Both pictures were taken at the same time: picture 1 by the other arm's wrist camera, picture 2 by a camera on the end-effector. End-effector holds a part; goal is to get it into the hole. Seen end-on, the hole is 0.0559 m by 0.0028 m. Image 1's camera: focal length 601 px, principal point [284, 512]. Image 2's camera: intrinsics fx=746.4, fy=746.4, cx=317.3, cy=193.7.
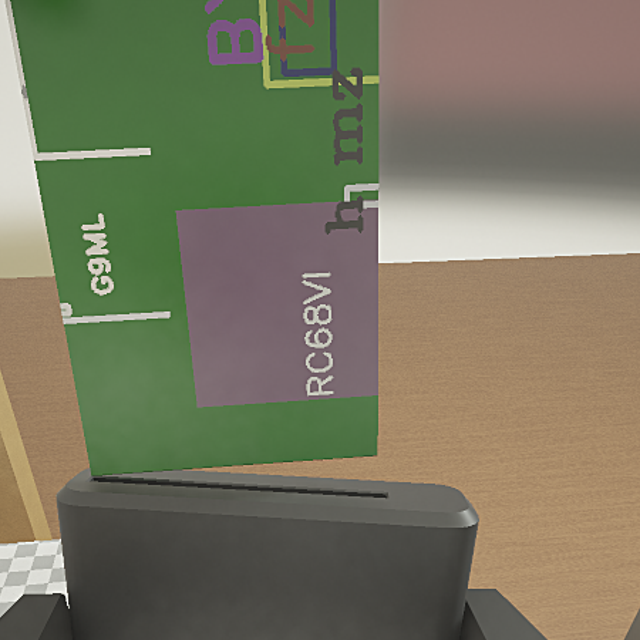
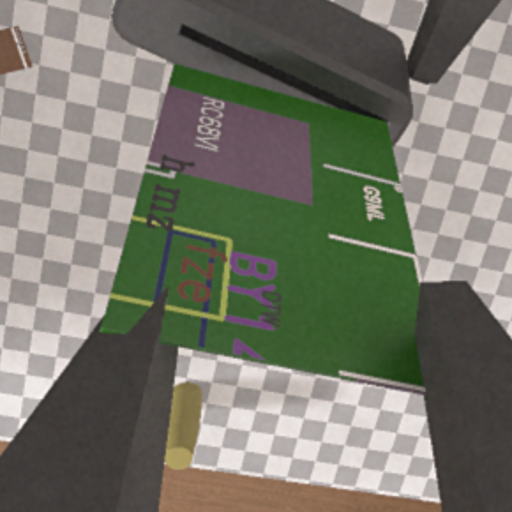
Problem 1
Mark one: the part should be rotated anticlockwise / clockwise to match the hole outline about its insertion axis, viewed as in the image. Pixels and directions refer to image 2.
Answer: clockwise

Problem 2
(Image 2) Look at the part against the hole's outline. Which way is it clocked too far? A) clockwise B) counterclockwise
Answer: B

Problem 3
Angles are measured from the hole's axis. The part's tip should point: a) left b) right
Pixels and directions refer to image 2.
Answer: b

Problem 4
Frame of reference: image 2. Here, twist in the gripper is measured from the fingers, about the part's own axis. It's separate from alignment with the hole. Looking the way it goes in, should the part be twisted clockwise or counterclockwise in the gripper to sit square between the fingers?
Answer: It should be twisted counterclockwise in the gripper.

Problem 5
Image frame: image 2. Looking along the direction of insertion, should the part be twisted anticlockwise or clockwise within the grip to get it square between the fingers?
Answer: anticlockwise

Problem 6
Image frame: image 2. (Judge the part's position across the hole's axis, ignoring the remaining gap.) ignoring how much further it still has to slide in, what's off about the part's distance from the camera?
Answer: it's too far

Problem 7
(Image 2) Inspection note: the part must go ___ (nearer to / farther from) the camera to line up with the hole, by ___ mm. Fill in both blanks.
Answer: Nearer to, 2.6 mm

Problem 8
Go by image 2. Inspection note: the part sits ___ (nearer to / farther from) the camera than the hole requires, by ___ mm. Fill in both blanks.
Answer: Farther from, 2.6 mm
